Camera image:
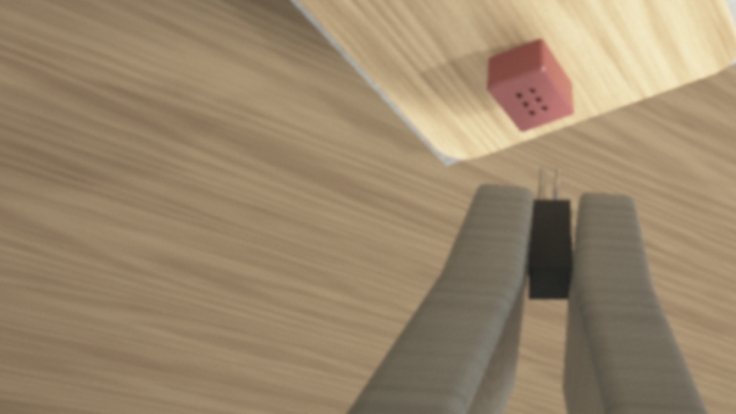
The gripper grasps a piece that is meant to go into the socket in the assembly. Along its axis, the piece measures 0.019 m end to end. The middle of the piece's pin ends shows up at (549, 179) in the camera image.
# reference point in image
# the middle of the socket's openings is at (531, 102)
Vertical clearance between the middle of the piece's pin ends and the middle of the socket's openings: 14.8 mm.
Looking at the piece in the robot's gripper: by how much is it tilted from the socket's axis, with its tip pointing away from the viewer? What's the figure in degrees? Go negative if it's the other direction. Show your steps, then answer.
If it were straight, the piece would be seen about 53° from end-on
It's seen about 53° from end-on
Its tail end leans 53 - 53 = 0°
=> 0

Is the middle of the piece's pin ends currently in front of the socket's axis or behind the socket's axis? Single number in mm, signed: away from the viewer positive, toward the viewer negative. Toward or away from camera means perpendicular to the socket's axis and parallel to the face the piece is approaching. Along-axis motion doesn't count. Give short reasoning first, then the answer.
Tip at (549, 179), socket at (531, 102)
Gap along the axis ≈ 14.8 mm
Pushed straight in, it lands at (546, 112)
Its miss has a component of 10.4 px away from the viewer
Scale that way ≈ 3.83 px/mm
Offset = 10.4 / 3.83 = 2.7 mm
=> 2.7

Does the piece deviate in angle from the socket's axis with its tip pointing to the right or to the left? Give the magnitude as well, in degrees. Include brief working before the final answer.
Tip at (549, 179)
10 mm back along its center line: (549, 232)
If it were straight, that would be at (551, 232)
The difference has a component of 1.7 px to the left
At about 6.53 px/mm, that's 1.7 / 6.53 = 0.3 mm
Its tail end leans asin(0.3 / 10) = 2° that way, so its tip points to the right
=> 2° right

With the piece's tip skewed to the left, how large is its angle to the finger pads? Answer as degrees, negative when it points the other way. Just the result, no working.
5

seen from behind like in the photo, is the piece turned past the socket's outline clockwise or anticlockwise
clockwise

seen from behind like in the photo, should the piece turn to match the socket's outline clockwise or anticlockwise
anticlockwise

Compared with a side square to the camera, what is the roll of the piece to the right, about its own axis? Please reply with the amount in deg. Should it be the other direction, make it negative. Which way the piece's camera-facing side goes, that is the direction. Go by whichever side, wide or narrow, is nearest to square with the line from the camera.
4

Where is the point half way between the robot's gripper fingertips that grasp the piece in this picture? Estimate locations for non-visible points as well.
(551, 248)

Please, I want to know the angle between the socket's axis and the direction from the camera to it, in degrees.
47
